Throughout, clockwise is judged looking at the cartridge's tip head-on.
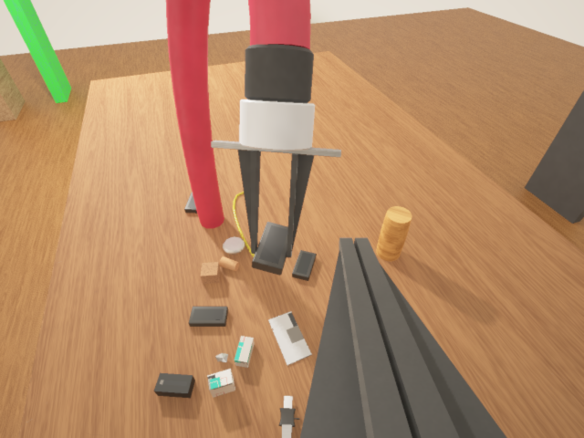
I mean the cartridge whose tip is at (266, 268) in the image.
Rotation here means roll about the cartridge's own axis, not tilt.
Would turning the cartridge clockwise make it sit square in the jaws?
No
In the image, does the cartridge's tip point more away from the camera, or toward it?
Toward
